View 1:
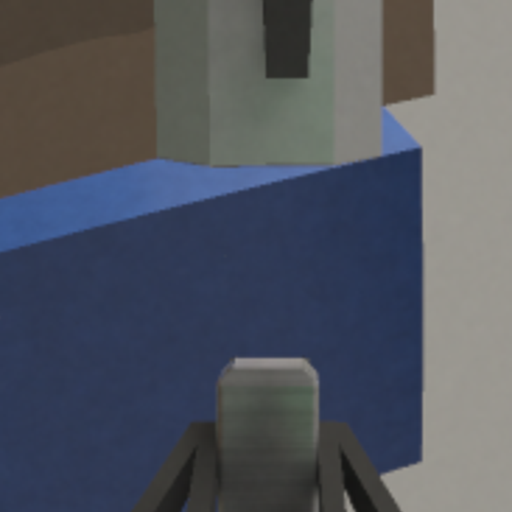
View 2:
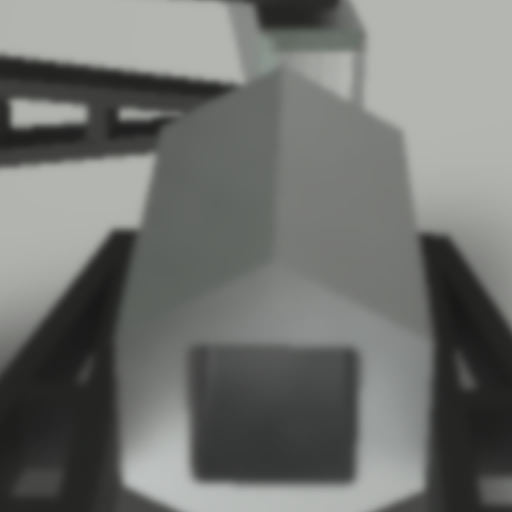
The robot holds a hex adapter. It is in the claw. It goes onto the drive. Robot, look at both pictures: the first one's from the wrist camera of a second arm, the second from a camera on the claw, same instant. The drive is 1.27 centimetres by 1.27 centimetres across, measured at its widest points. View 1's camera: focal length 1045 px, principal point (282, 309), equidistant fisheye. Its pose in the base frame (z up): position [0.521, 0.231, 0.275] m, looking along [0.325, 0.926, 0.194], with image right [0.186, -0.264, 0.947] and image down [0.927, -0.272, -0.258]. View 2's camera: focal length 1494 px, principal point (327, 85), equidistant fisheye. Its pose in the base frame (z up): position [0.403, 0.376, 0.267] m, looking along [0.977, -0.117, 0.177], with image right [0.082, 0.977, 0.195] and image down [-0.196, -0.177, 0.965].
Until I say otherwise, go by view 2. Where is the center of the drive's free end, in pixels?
(313, 87)
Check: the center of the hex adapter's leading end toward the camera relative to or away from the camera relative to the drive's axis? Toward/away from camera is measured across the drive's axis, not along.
Toward
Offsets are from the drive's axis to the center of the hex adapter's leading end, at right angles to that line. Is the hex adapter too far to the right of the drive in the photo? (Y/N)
N
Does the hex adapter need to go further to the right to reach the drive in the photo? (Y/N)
Y
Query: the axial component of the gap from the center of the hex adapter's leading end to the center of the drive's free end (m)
0.026 m
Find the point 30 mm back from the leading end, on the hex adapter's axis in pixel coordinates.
(275, 352)
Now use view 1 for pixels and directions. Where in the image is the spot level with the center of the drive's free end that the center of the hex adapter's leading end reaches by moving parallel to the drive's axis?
(269, 370)
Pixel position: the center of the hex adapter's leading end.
(269, 157)
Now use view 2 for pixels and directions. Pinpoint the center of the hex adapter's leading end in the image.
(282, 190)
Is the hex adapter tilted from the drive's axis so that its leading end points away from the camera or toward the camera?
Away
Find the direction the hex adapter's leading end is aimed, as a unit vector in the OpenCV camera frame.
[-0.01, -0.38, 0.93]
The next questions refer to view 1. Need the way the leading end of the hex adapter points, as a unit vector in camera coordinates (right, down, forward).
[0.01, 0.97, 0.23]
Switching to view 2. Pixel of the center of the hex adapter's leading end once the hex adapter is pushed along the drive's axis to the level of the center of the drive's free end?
(255, 89)
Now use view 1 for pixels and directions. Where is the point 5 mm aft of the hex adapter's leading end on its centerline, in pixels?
(269, 116)
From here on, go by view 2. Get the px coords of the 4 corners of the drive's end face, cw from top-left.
(270, 44), (361, 44), (355, 128), (266, 128)
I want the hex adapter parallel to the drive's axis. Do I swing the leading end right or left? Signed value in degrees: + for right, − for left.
-7
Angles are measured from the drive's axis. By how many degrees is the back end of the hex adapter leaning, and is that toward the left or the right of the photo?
7°, toward the left.
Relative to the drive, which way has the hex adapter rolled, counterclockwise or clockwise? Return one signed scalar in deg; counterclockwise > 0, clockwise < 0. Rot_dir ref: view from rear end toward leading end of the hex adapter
2
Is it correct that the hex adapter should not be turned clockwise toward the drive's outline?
No
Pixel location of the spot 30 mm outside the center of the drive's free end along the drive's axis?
(355, 206)
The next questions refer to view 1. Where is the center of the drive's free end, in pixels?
(268, 362)
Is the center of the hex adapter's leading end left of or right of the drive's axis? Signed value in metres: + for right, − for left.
0.000
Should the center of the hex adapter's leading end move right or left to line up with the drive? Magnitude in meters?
0.000 m
